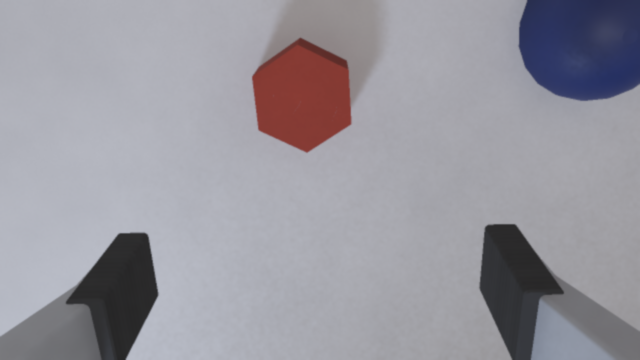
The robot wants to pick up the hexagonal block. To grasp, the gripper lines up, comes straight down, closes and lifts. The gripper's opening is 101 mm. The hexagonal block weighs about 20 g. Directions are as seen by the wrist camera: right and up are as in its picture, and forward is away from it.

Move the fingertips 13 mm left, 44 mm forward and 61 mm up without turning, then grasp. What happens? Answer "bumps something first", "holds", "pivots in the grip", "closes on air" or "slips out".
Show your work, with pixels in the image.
Open fingertips: [155, 91] and [414, 83]
Their height above the table: 9 mm
Way in: clear.
The fingers overlap it by 11 mm from their tips.
Width at the pads: 35 mm
Once gripped, the pads press on it head-on.
Weight: about 20 g
Center of mass: [303, 94], 3 mm horizontally from the middle of where it's gripped
The pads can hold that.
Answer: holds

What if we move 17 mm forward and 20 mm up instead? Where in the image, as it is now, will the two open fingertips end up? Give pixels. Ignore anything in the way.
[169, 197] and [466, 190]

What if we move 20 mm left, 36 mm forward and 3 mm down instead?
[131, 256] and [399, 251]
